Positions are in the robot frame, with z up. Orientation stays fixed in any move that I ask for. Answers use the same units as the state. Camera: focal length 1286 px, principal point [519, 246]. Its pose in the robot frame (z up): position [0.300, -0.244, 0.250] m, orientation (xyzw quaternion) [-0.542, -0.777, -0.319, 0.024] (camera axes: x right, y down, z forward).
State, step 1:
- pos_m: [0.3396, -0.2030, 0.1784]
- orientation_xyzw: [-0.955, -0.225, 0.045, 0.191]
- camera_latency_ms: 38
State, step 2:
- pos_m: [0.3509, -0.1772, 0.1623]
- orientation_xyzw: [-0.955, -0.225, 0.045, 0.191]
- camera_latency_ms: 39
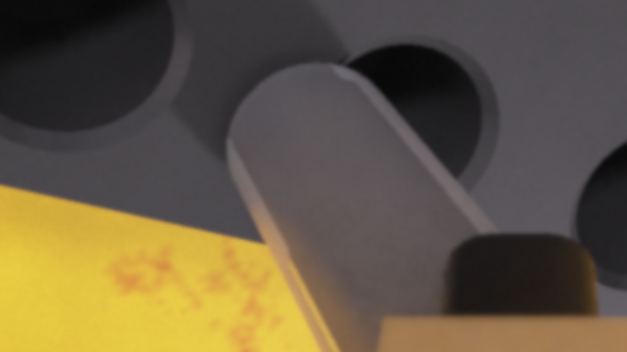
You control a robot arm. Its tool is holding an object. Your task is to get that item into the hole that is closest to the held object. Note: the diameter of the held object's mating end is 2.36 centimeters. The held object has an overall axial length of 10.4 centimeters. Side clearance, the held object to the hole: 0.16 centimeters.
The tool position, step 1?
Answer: [0.3396, -0.2030, 0.1784]

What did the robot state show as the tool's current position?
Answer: [0.3509, -0.1772, 0.1623]

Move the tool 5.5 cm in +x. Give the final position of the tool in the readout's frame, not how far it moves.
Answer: [0.4059, -0.1772, 0.1623]
